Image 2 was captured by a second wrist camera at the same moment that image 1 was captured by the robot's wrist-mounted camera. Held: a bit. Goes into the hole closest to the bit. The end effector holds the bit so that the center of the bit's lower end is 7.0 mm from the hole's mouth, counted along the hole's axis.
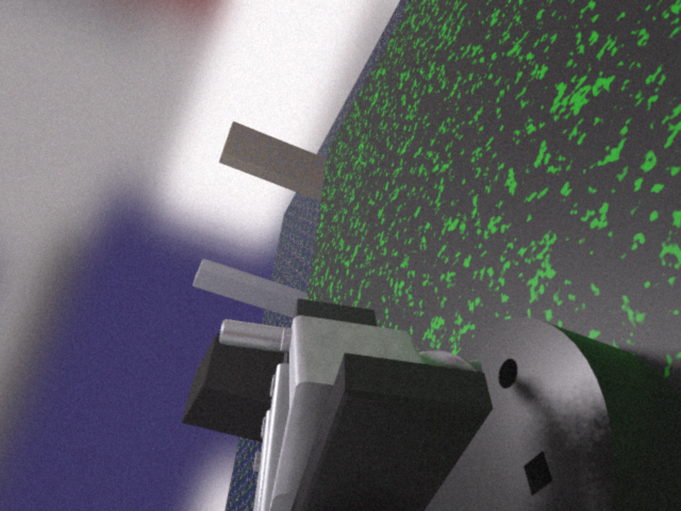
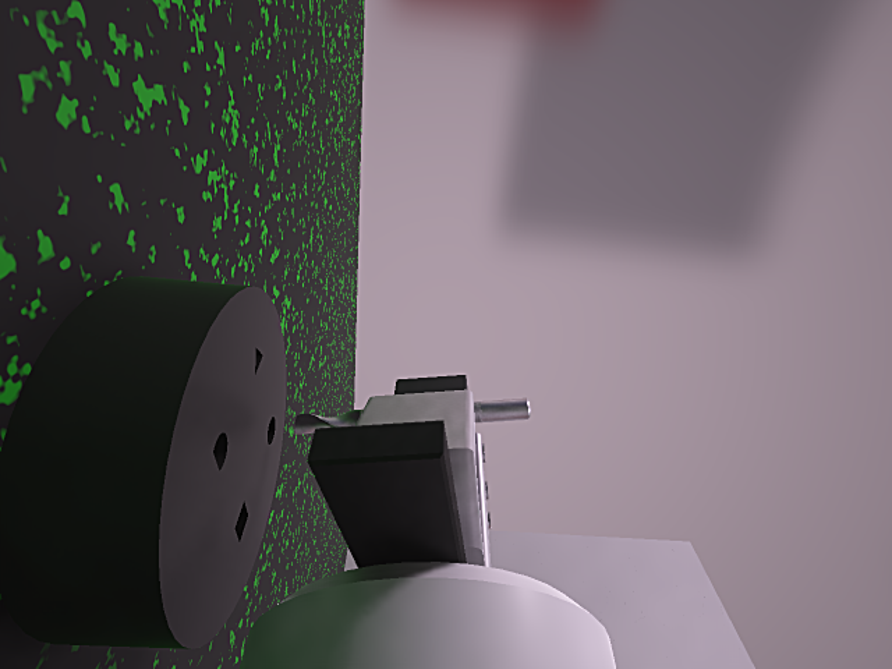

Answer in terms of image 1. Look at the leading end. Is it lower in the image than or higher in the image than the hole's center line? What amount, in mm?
lower, 1 mm
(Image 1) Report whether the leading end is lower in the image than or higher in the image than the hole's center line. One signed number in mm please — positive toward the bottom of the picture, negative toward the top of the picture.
1
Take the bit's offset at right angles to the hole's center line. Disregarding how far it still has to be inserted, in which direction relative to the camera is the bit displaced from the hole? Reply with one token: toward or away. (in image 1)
away
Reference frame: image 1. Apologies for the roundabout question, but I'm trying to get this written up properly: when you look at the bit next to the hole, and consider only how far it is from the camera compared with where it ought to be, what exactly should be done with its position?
Move it closer to the camera
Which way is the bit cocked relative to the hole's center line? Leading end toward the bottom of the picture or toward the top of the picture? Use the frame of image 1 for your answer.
up
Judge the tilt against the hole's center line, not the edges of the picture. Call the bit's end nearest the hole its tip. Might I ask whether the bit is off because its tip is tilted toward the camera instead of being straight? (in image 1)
Yes
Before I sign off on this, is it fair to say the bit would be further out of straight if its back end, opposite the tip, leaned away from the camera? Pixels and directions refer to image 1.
Yes
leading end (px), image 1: (478, 367)
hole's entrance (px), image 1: (507, 373)
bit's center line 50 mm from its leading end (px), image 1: (287, 340)
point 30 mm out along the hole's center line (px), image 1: (405, 340)
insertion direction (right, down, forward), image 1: [0.91, 0.32, 0.27]
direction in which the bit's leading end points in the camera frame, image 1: [0.98, 0.16, 0.14]
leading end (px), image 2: (296, 424)
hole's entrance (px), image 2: (271, 430)
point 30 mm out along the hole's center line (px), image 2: (376, 438)
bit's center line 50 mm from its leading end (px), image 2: (471, 412)
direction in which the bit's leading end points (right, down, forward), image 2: [-0.99, 0.08, 0.07]
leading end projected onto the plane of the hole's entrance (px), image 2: (271, 422)
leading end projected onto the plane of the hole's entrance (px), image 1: (501, 375)
